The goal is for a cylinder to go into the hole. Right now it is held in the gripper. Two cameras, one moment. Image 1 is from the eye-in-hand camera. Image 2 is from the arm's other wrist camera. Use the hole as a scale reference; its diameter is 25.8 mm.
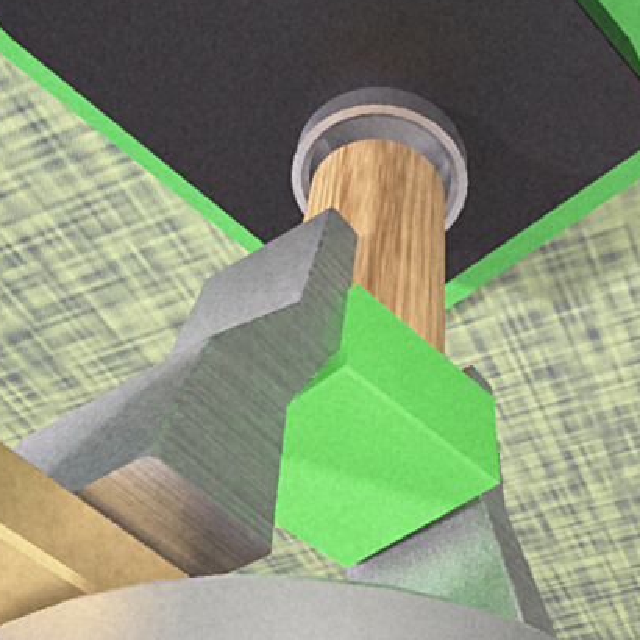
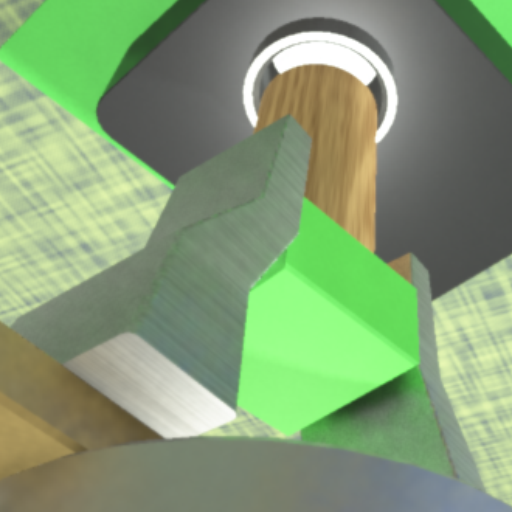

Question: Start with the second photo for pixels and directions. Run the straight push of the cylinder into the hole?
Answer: Yes. It's lined up and straight, so slide it straight in.
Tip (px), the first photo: (378, 198)
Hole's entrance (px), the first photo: (379, 183)
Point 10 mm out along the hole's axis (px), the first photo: (376, 214)
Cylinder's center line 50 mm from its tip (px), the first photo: (354, 406)
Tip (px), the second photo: (318, 113)
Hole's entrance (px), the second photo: (320, 100)
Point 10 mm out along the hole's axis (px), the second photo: (316, 128)
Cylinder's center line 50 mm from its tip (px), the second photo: (295, 296)
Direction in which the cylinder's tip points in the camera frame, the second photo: [0.00, -0.59, 0.81]
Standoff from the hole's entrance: 5 mm
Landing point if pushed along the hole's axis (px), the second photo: (320, 100)
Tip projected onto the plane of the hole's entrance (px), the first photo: (379, 183)
